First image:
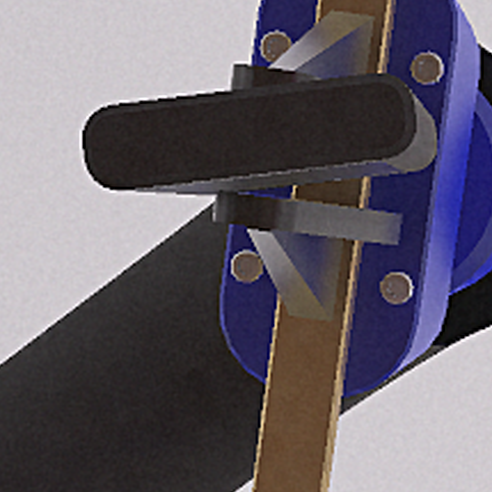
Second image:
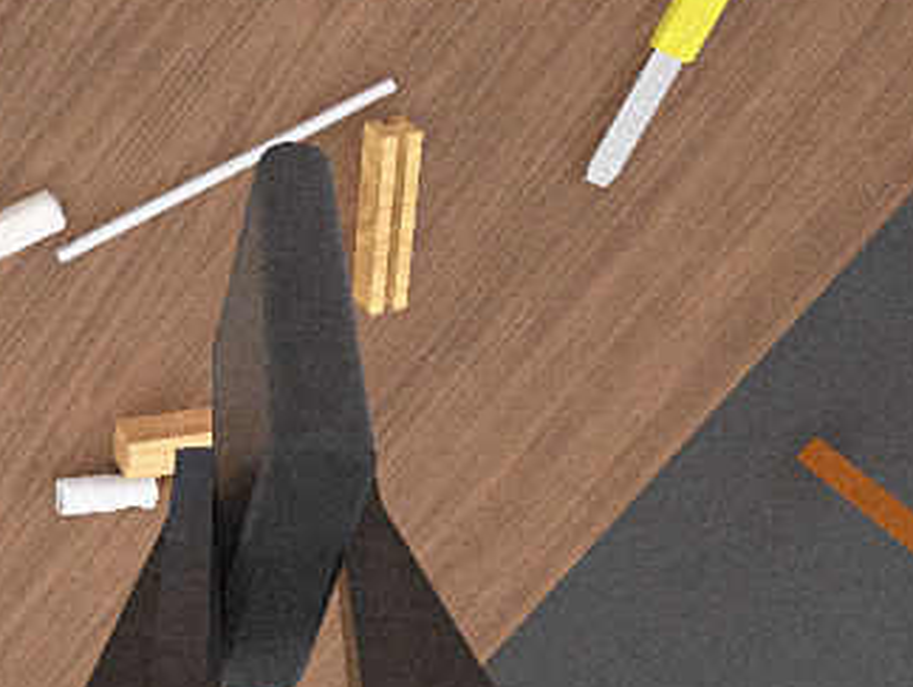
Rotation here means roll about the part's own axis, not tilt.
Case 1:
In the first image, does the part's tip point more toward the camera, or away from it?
Toward

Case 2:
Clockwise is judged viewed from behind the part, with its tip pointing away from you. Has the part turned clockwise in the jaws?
Yes

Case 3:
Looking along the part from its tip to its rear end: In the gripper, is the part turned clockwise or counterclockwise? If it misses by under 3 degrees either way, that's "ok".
Counterclockwise

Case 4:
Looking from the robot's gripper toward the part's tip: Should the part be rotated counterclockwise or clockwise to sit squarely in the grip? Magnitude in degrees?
Counterclockwise, 15 degrees
